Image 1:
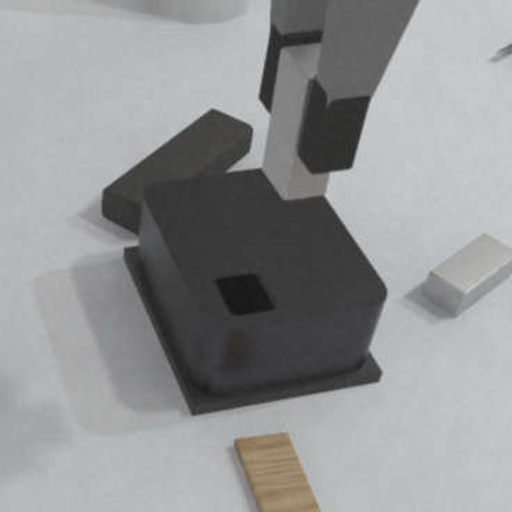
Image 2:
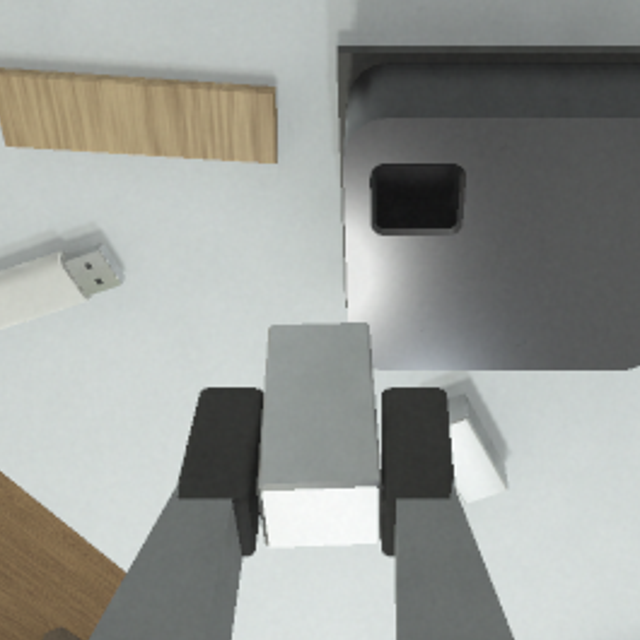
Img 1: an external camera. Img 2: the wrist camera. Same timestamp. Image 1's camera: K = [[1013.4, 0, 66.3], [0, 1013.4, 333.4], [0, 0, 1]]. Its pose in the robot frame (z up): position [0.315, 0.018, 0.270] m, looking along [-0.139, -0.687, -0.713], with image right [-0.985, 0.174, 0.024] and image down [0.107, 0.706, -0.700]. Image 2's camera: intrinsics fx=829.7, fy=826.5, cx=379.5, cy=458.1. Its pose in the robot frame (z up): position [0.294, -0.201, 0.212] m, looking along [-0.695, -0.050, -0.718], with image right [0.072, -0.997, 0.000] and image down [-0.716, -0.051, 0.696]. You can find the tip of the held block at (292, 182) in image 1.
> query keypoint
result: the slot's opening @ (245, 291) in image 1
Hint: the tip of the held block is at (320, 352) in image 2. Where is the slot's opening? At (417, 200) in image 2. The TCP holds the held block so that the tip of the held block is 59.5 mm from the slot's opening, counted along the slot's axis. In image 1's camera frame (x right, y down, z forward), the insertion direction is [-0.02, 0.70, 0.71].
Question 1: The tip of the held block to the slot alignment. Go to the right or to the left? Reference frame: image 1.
Left
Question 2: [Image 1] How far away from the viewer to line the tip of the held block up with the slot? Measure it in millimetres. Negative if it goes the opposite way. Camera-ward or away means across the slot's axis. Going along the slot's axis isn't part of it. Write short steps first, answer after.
Image 1: tip at (292, 182), slot at (245, 291)
Image 2: tip at (320, 352), slot at (417, 200)
Let g be the gap along the axis, d the offset away from image 1's camera, and s the offset to the right in image 1
s ≈ 7.2 mm
In image 1 it looks 32.6 mm out along the axis: 0.74 g + 0.67 d - 0.01 s = 32.6
In image 2 it looks -18.2 mm across the axis (right is positive): 0.82 d - 0.58 s = -18.2
Solving: g = 59.6 mm, d = -17.1 mm
So: 17.1
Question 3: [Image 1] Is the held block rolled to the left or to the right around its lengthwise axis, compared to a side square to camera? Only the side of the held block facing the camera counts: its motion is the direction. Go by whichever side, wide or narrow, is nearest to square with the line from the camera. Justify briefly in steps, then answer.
Across its tip, its midline runs from (273, 185) to (311, 180)
Square to the camera, that would run from (272, 179) to (313, 185)
So it's rolled about 29° to the right
So: Right
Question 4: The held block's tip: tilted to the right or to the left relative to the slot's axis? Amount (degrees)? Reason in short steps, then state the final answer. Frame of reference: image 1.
Tip at (292, 182)
30 mm back along its center line: (311, 86)
If it were straight, that would be at (314, 89)
The difference has a component of 3.6 px to the left
At about 3.9 px/mm, that's 3.6 / 3.9 = 0.9 mm
Its tail end leans asin(0.9 / 30) = 2° that way, so its tip points to the right
So: 2° right
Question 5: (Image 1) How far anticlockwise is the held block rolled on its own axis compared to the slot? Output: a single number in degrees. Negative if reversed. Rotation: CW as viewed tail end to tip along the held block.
0
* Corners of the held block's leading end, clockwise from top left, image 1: (263, 170), (300, 165), (323, 195), (284, 200)
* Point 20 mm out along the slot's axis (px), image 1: (254, 246)
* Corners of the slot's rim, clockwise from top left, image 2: (375, 168), (461, 168), (457, 231), (375, 231)
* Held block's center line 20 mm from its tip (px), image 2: (321, 431)
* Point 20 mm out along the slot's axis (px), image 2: (420, 246)
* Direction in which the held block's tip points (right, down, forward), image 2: [-0.06, -0.69, 0.72]
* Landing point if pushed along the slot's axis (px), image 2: (334, 191)
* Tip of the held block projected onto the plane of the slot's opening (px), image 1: (259, 330)
